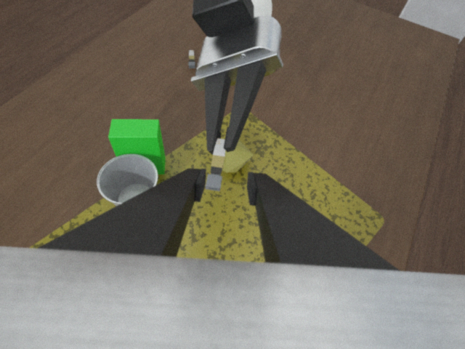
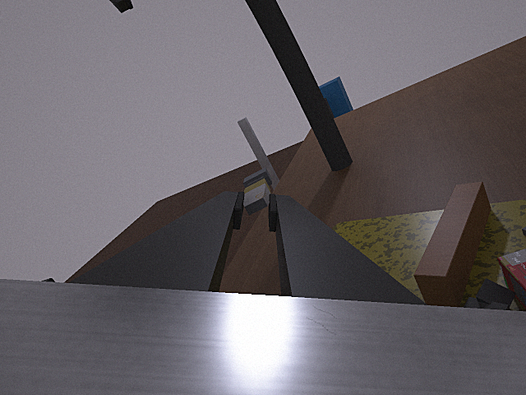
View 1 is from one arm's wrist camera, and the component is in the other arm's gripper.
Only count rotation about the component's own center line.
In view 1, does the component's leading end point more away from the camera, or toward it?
Toward
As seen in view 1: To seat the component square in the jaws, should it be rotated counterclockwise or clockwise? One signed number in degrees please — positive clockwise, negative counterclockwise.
-32
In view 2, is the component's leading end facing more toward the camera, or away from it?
Away
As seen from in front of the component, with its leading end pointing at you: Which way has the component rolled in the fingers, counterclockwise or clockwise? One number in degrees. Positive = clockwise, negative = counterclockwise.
+32
